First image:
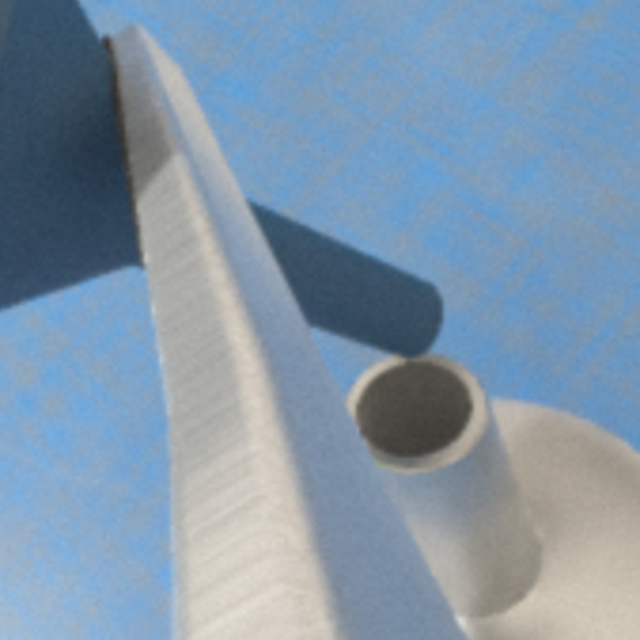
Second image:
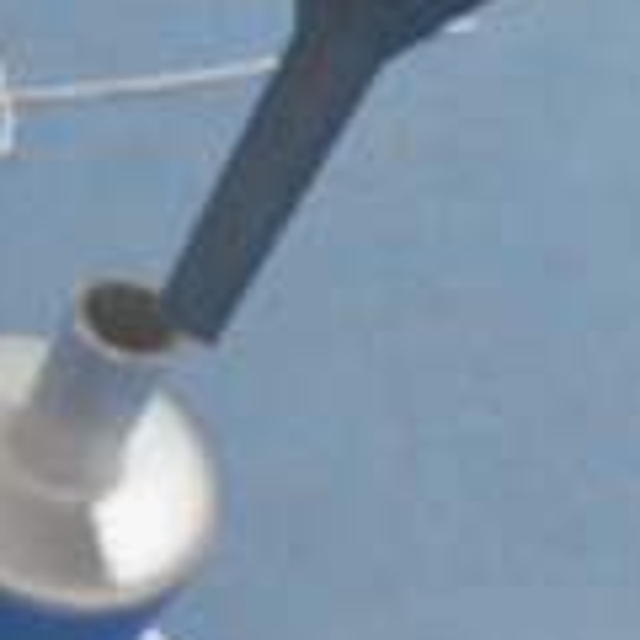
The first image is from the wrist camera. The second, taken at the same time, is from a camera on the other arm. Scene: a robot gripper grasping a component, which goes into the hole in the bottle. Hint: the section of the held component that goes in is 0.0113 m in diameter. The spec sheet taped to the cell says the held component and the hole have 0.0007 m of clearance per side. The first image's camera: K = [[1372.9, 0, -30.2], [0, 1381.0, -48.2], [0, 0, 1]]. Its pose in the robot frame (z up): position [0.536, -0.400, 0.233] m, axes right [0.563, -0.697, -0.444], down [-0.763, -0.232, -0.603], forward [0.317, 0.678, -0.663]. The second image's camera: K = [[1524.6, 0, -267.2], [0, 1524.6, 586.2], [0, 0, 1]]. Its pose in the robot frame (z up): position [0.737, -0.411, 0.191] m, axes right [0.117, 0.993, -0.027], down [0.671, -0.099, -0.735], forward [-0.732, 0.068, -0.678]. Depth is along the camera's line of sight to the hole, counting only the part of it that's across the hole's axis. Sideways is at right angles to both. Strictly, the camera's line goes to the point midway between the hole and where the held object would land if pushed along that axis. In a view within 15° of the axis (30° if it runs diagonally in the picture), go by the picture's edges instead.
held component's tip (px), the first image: (413, 319)
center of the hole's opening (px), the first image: (413, 408)
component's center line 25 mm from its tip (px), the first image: (237, 248)
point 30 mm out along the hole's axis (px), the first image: (336, 215)
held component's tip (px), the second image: (180, 331)
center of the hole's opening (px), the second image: (129, 316)
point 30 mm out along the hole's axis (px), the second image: (226, 132)
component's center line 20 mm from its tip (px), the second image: (263, 182)
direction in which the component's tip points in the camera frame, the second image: [-0.41, 0.86, 0.32]
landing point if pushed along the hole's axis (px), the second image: (164, 360)
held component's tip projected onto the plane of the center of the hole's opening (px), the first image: (425, 349)
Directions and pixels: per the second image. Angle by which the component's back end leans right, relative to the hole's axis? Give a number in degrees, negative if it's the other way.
0
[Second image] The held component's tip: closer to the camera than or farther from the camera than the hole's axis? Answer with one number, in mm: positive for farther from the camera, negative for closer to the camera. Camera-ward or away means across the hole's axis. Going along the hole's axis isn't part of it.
-4.6
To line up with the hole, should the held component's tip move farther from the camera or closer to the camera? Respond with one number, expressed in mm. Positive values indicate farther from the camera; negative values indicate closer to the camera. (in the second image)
4.6
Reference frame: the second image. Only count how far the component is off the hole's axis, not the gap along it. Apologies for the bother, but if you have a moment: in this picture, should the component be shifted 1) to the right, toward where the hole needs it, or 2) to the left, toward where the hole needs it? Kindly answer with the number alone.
2
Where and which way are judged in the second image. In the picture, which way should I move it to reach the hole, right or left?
left
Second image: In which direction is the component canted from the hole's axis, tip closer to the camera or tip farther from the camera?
closer
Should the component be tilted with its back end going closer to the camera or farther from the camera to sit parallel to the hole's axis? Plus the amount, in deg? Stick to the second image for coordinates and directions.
37° closer
